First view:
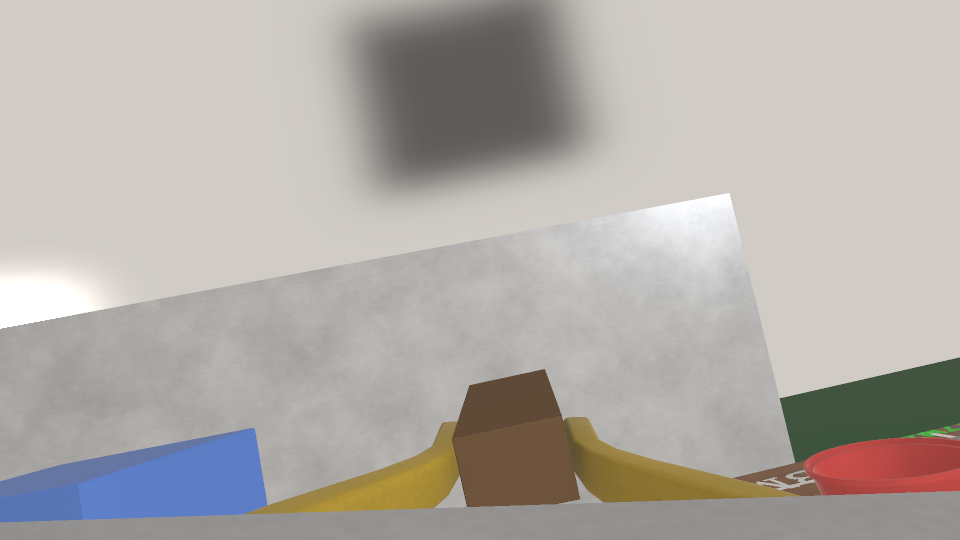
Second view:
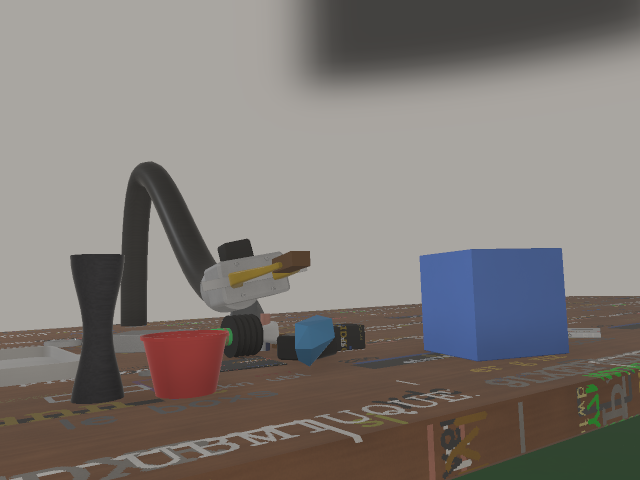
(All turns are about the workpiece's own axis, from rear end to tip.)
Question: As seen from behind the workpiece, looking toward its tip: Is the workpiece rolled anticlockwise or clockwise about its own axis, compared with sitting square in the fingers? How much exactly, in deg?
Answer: 10° anticlockwise
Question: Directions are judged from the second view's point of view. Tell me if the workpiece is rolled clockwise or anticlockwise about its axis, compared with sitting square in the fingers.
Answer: clockwise
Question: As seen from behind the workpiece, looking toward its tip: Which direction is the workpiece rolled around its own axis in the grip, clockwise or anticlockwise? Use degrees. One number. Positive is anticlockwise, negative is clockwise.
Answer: 10
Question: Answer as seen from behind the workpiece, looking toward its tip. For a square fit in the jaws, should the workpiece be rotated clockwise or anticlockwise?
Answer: clockwise
